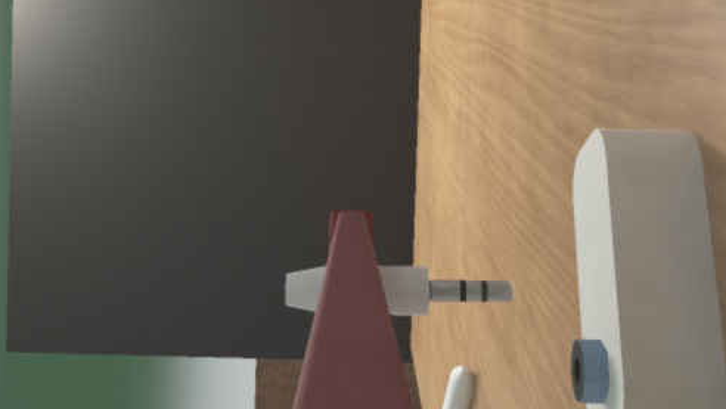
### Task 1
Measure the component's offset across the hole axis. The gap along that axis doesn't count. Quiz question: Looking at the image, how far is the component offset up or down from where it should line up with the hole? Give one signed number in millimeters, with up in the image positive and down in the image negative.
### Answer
+12.5 mm

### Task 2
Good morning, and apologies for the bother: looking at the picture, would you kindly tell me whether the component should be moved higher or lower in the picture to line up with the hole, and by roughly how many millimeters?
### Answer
Lower, by 12.5 mm

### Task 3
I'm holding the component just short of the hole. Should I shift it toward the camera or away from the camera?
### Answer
I should shift it away from the camera.

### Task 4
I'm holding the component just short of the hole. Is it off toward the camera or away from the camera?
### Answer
It's off toward the camera.
